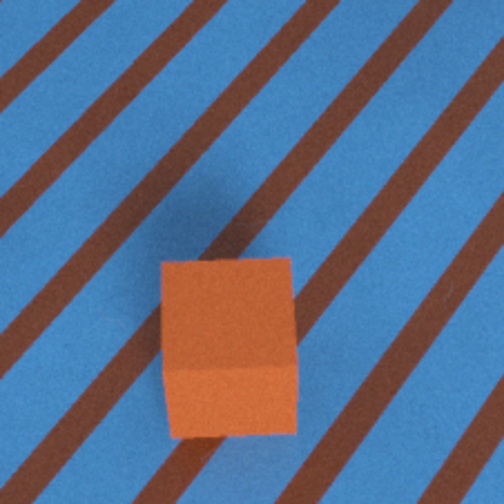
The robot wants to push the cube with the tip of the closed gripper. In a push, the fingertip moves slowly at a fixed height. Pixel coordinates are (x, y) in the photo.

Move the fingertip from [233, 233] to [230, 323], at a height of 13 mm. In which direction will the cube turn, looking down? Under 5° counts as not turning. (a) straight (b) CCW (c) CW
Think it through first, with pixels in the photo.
In the photo, it goes mostly down.
The center of mass is at [230, 349].
The push's line passes through the center of mass.
Pushing down, through the center of mass, slides it with almost no turn.
Answer: a
